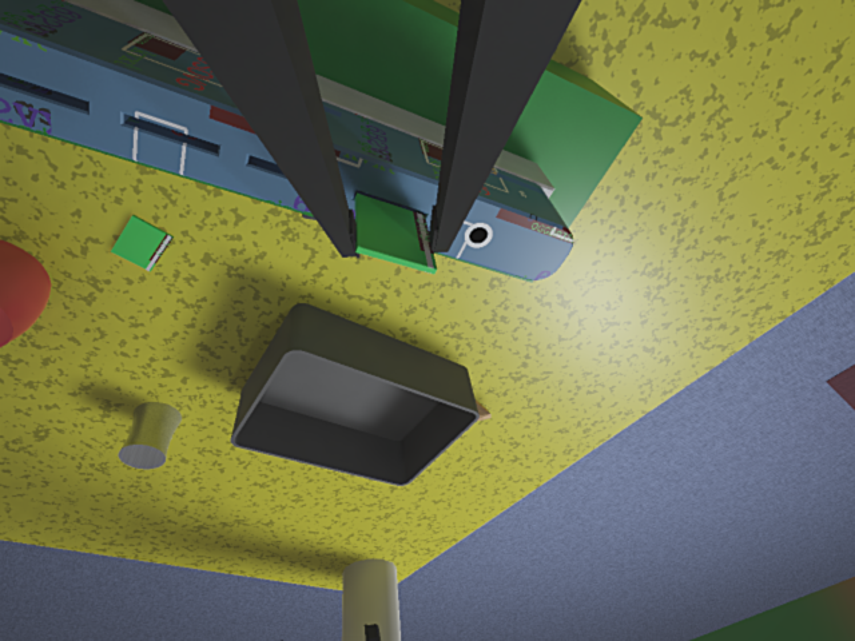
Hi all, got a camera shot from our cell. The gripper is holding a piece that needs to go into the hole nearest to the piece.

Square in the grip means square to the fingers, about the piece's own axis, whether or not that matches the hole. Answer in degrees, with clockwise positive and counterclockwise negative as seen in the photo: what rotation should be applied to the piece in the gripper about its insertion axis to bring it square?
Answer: -24°
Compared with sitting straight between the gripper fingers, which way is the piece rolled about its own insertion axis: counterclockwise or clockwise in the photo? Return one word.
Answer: clockwise
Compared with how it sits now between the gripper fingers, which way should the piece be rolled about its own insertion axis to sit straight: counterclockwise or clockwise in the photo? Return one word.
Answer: counterclockwise
